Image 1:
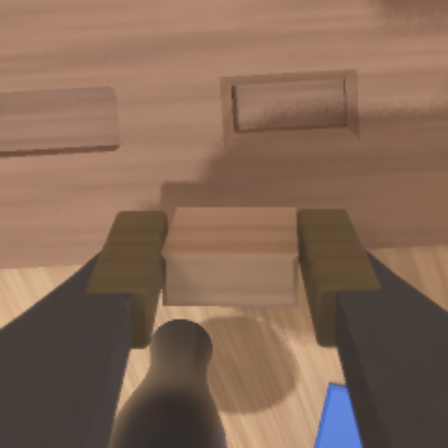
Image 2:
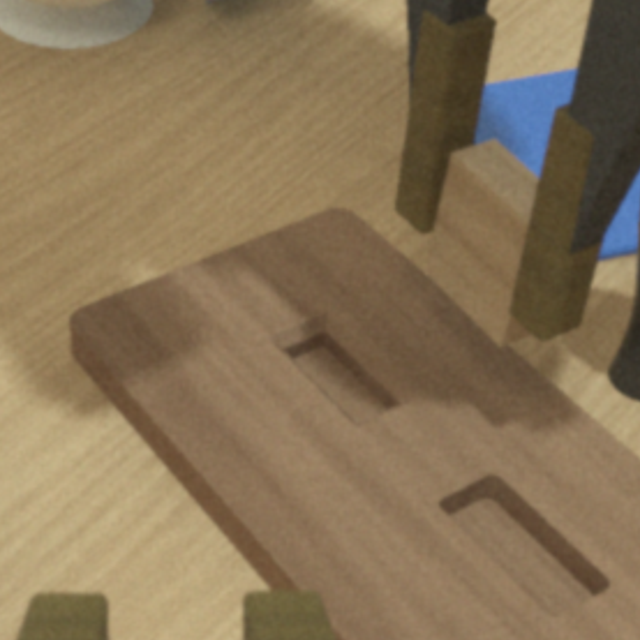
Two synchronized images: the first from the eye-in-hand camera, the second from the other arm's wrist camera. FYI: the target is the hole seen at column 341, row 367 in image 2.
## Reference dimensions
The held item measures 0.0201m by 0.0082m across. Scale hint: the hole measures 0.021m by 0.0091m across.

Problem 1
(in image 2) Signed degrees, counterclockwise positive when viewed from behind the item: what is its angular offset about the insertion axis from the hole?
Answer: -3

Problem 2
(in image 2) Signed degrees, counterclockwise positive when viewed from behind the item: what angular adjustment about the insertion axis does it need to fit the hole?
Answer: +3

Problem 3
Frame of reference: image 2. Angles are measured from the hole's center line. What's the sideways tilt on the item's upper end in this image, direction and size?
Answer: Right, 2°

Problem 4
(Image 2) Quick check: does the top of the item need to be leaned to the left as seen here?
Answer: Yes.

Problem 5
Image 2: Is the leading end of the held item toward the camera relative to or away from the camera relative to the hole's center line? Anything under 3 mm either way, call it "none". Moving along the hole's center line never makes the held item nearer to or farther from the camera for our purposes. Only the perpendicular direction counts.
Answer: away
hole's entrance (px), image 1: [289, 108]
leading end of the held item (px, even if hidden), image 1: [236, 229]
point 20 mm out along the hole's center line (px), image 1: [296, 129]
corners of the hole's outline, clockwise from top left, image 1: [231, 87], [346, 80], [348, 129], [234, 135]
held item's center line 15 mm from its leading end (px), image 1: [232, 258]
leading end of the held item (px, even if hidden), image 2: [480, 303]
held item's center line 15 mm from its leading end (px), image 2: [501, 231]
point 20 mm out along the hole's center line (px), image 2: [354, 274]
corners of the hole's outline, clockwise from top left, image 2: [283, 340], [326, 322], [402, 394], [358, 415]
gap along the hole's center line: 13.8 mm
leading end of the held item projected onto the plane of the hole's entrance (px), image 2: [466, 366]
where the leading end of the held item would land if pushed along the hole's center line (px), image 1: [236, 207]

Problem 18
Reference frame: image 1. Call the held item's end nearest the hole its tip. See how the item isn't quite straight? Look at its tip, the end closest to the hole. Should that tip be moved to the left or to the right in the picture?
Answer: Left

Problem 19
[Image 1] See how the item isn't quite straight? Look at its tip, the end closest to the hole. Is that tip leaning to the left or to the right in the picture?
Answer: Right
